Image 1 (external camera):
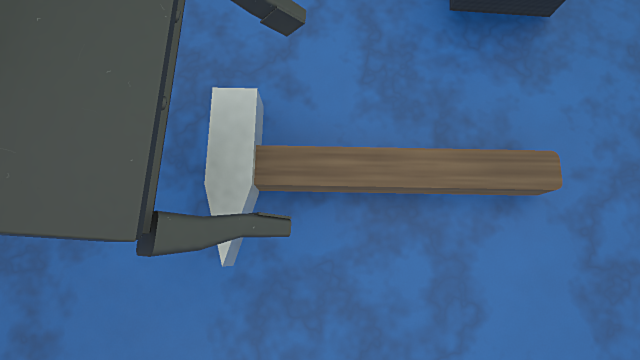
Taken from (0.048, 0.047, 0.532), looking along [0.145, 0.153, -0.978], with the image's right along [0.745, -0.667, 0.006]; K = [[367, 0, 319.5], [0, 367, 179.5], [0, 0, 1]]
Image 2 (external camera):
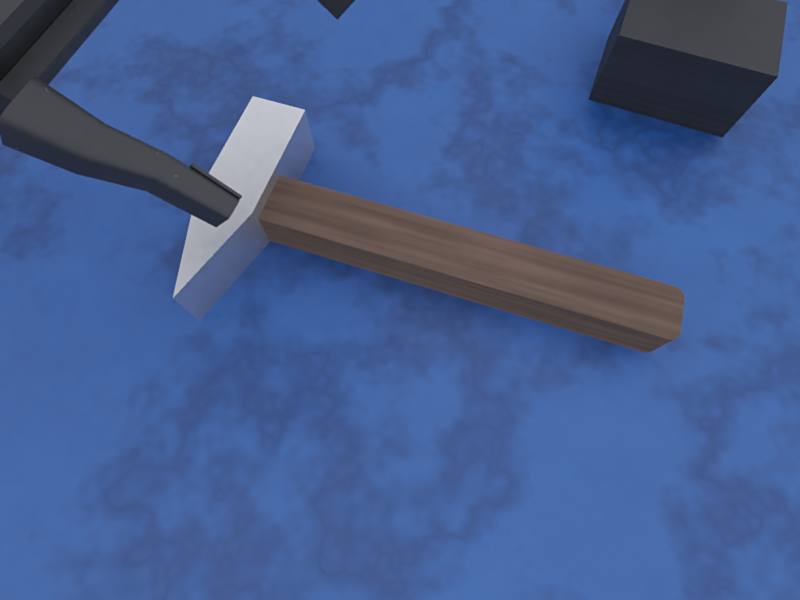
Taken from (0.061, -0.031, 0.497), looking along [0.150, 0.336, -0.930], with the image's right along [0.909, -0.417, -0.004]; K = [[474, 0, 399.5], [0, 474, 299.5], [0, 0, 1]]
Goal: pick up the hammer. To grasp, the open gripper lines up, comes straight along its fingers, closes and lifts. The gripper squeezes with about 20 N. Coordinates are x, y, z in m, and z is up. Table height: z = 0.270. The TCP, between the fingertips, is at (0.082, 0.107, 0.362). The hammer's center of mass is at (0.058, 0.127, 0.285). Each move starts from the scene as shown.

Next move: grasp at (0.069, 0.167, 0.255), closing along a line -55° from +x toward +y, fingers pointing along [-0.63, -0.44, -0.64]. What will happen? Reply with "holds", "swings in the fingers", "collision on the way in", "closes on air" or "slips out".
collision on the way in

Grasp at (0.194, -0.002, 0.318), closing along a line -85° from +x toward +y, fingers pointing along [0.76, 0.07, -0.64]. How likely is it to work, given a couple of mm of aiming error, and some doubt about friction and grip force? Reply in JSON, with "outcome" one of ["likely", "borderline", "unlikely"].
{"outcome": "unlikely"}
